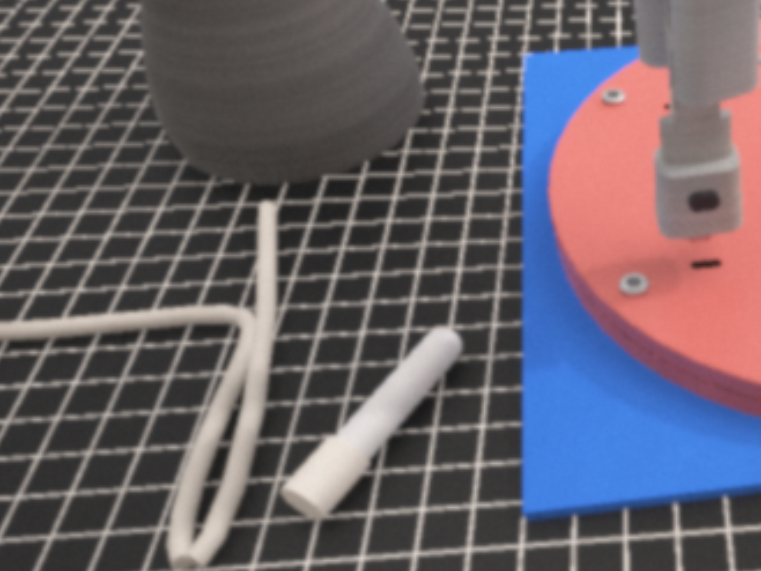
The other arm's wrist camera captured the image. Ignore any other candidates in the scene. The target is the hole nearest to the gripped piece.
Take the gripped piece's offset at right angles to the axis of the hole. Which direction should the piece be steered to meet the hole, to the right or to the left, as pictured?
It should be steered to the right.

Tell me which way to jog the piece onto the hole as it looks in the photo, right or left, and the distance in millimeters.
Right, 1.3 millimeters

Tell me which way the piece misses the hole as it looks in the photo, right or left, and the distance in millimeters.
Left, 1.3 millimeters

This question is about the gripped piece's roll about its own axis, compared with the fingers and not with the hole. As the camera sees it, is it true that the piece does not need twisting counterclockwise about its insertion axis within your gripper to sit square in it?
No

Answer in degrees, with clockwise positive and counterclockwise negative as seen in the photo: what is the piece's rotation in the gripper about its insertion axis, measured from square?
+17°
